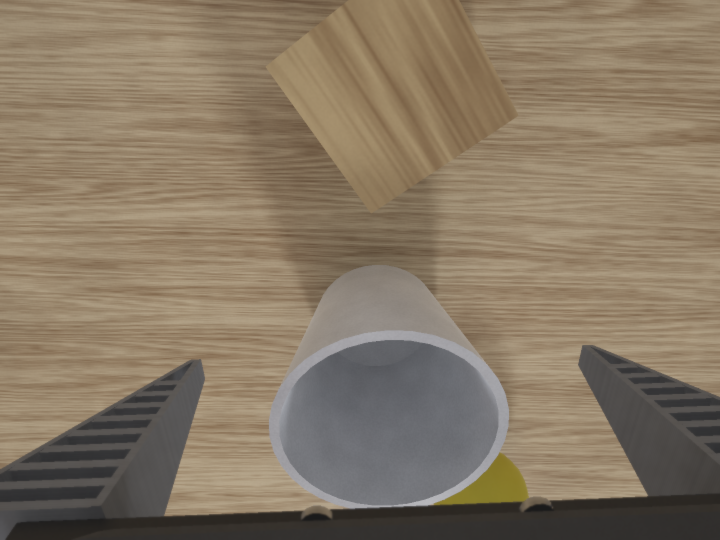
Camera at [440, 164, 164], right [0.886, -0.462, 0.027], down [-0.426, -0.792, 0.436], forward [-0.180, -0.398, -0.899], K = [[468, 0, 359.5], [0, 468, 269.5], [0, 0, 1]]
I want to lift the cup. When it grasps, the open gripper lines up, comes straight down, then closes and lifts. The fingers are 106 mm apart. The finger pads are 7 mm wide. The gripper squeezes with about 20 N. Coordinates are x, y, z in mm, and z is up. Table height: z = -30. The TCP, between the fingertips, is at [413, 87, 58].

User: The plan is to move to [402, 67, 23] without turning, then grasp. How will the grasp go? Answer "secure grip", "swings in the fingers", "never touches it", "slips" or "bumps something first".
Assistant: secure grip

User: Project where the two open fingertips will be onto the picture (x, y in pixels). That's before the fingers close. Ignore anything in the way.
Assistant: [237, 360] and [525, 350]

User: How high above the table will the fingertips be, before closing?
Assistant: 53 mm

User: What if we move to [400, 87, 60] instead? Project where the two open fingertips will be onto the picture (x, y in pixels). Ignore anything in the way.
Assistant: [162, 391] and [538, 377]

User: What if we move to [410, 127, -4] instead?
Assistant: [178, 188] and [467, 179]

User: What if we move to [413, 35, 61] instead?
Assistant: [298, 492] and [629, 478]

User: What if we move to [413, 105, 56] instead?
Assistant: [165, 316] and [558, 302]

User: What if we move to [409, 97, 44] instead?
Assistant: [182, 321] and [536, 309]

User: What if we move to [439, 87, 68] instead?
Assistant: [278, 353] and [697, 337]

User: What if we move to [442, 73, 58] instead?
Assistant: [317, 365] and [691, 351]

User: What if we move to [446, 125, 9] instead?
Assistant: [258, 156] and [579, 146]
